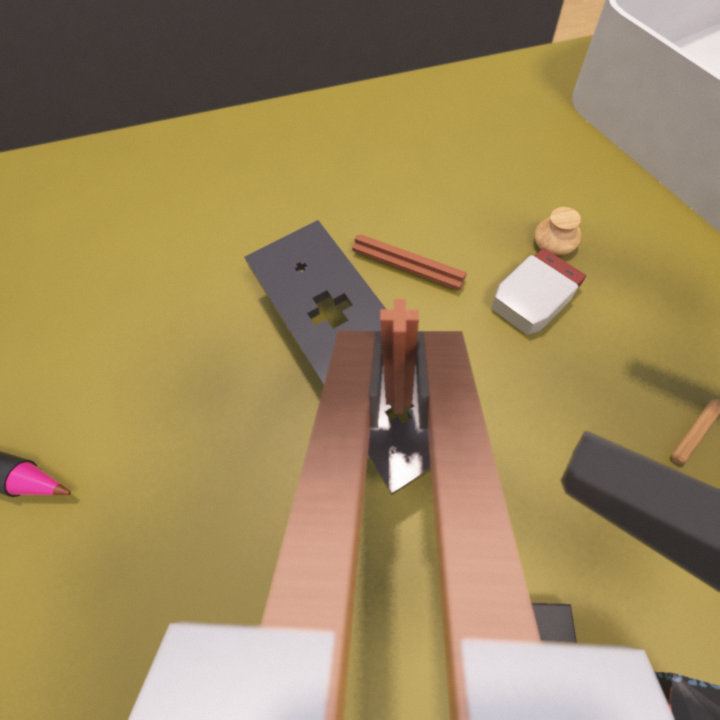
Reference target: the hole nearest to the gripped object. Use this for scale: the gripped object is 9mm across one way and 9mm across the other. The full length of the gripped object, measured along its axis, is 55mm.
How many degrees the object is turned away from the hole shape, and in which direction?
34° clockwise

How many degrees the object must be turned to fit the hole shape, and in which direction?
34° counterclockwise

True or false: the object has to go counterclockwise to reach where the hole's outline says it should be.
True.
